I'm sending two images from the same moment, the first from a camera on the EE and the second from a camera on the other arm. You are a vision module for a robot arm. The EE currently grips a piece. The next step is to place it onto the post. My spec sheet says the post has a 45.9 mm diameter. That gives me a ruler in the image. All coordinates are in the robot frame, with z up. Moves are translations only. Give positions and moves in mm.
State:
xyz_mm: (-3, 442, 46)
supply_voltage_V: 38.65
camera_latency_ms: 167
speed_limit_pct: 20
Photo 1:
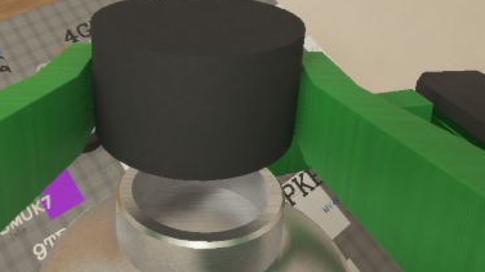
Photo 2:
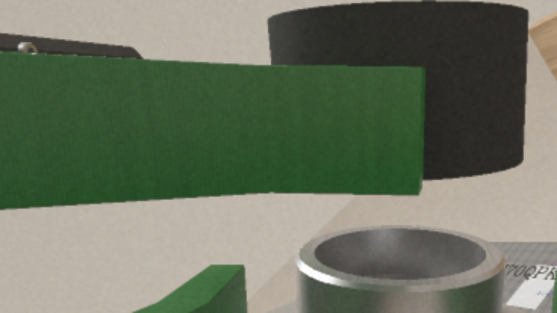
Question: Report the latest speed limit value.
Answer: 20%
